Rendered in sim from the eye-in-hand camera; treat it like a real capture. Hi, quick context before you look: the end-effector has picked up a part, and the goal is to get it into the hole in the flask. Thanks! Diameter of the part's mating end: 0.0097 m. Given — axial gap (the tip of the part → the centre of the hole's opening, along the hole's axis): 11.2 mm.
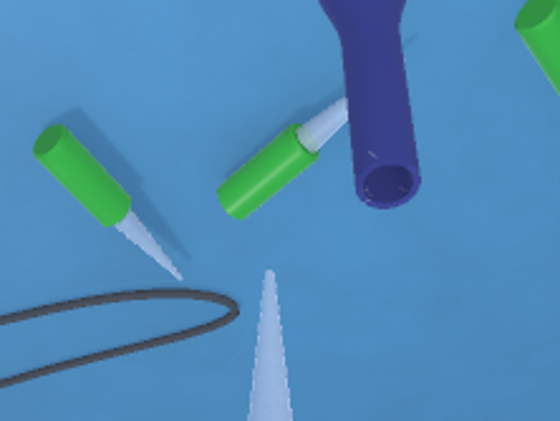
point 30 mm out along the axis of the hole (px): (401,298)
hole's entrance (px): (388,184)
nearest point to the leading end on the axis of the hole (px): (392,225)
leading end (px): (269,273)
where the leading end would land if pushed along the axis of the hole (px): (267,233)

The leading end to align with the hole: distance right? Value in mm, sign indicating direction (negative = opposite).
25.6

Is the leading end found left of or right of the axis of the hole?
left
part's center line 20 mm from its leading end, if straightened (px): (272,349)

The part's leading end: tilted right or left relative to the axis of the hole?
right

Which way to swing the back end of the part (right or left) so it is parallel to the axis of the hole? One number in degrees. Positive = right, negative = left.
2
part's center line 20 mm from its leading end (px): (269,351)

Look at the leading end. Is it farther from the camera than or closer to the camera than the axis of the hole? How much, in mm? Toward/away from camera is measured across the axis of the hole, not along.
9.7 mm farther

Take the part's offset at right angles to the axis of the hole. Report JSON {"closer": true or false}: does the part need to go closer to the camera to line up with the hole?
{"closer": true}
